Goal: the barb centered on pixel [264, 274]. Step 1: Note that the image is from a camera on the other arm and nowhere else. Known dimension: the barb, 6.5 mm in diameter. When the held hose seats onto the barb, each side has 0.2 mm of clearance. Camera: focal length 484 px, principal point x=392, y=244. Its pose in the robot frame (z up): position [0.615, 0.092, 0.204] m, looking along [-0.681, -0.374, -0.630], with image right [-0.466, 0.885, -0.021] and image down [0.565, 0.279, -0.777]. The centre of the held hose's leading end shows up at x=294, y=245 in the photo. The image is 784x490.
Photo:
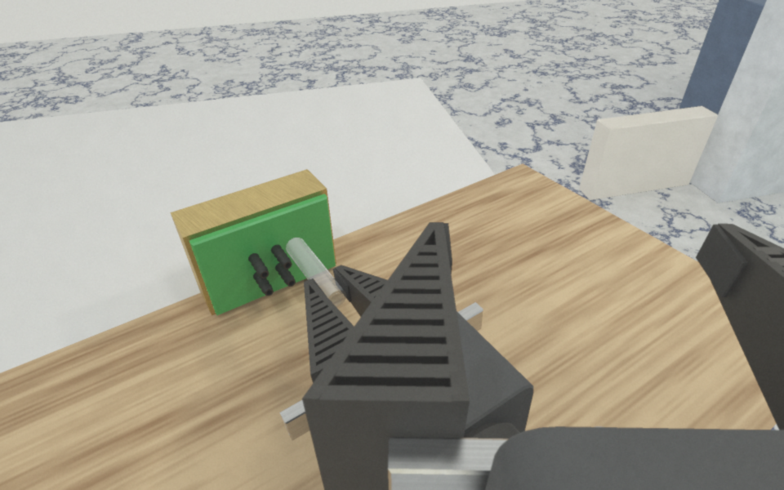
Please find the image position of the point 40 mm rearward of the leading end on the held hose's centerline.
x=327, y=287
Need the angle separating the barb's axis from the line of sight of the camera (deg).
42 degrees
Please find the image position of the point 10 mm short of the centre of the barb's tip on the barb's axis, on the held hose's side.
x=271, y=285
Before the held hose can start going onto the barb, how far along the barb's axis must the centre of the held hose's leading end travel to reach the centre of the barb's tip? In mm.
2.2 mm
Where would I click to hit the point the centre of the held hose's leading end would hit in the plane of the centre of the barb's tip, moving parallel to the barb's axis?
x=293, y=243
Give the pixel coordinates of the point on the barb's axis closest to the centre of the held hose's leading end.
x=266, y=277
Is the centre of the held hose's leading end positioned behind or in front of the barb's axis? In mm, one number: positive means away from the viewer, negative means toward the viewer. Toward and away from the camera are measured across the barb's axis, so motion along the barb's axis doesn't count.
-7.2
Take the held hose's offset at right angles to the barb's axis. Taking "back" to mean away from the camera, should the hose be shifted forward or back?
back
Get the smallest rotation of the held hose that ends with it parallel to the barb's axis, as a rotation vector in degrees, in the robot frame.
[0, 0, 0]
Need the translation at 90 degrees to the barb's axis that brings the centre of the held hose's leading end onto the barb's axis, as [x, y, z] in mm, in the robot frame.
[16.8, -9.6, -13.5]
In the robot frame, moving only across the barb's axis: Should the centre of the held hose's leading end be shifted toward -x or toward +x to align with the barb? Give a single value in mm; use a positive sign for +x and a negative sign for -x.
16.8
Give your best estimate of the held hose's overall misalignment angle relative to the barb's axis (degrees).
0 degrees
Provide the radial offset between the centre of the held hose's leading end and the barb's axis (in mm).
23.6 mm
